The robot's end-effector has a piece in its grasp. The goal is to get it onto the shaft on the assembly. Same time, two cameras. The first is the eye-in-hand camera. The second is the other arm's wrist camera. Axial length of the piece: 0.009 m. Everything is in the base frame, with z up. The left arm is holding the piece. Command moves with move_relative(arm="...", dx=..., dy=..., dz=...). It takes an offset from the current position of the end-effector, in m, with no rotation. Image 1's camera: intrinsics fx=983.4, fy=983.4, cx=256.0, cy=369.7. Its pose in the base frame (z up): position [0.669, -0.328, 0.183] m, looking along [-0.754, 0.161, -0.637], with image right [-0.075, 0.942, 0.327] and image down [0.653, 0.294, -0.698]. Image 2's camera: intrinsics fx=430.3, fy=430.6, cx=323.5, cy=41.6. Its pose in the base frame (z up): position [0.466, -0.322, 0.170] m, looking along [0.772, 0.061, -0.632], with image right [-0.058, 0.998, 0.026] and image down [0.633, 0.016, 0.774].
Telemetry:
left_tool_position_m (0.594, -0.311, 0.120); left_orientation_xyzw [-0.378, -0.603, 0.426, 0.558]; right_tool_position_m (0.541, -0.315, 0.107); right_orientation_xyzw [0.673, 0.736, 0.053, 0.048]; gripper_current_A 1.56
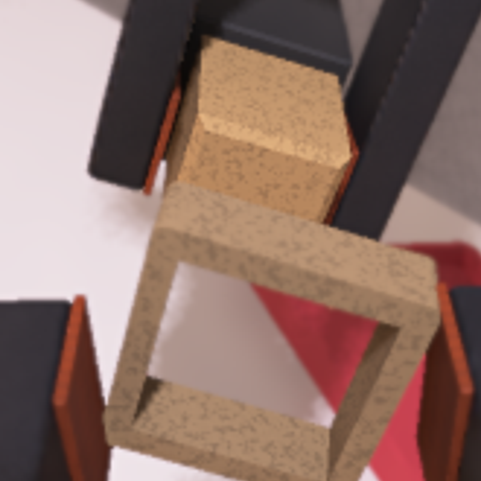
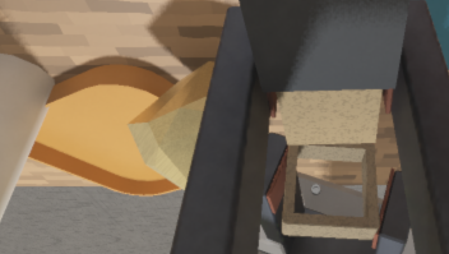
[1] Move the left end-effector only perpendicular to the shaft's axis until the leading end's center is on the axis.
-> move_relative(arm="left", dx=0.000, dy=0.001, dz=-0.005)
